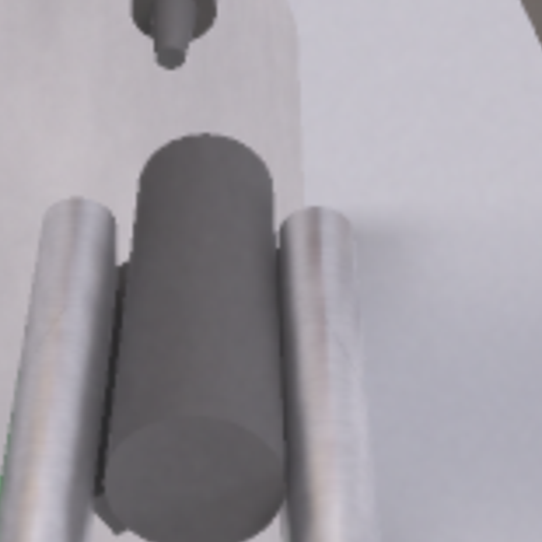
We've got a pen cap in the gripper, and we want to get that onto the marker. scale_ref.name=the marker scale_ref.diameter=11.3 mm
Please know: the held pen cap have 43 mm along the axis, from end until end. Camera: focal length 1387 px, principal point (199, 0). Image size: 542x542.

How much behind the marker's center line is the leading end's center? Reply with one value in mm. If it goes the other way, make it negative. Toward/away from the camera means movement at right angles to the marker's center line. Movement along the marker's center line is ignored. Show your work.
Leading end at (205, 190), marker at (170, 58)
Gap along the axis ≈ 13.1 mm
Pushed straight on, it lands at (208, 109)
Its miss has a component of 49.5 px away from the viewer
Scale that way ≈ 6.63 px/mm
Offset = 49.5 / 6.63 = 7.5 mm
So: 7.5

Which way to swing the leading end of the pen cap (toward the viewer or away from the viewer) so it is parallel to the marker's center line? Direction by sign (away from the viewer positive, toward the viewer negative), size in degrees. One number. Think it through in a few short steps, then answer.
Leading end at (205, 190)
30 mm back along its center line: (198, 378)
If it were straight, that would be at (197, 425)
The difference has a component of 41.2 px toward the viewer
At about 6.86 px/mm, that's 41.2 / 6.86 = 6.0 mm
Its rear end leans asin(6.0 / 30) = 12° that way, so its leading end points away from the viewer
So: -12

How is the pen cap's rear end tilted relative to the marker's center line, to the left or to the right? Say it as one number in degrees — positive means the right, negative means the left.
0

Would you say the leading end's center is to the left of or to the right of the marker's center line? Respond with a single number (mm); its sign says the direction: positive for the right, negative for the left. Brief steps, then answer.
Leading end at (205, 190), marker at (170, 58)
Gap along the axis ≈ 13.1 mm
Pushed straight on, it lands at (208, 109)
Its miss has a component of 40.5 px to the right
Scale that way ≈ 8.75 px/mm
Offset = 40.5 / 8.75 = 4.6 mm
So: 4.6

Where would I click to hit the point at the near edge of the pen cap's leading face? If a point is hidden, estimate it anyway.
(209, 132)

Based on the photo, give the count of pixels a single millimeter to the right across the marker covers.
8.9

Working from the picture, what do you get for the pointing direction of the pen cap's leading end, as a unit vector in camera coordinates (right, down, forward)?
[0.02, -0.44, 0.90]

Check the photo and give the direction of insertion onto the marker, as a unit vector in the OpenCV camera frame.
[0.03, -0.61, 0.79]
